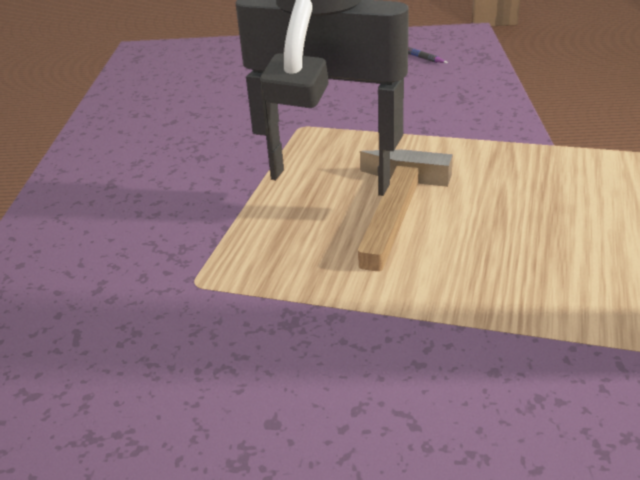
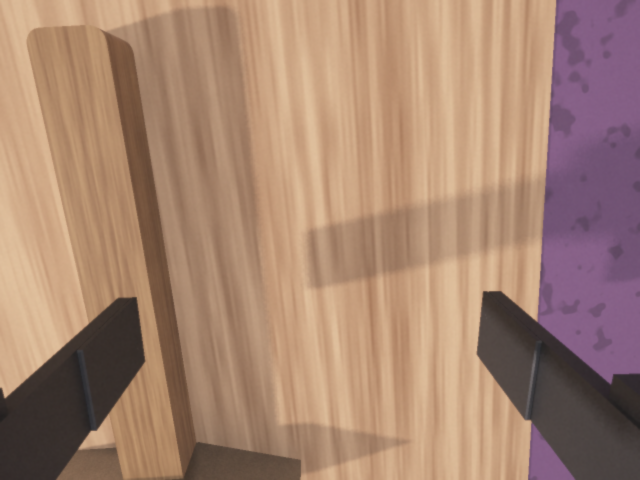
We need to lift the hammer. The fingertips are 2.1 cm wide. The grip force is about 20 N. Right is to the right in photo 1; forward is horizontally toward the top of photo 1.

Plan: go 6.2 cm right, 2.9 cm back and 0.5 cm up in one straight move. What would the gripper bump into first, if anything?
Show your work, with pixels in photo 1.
Path of the gripper's tip: [329, 182] to [398, 190]
Height above the table: 2.8 cm to 3.3 cm
Nothing is in the way.
Answer: Nothing
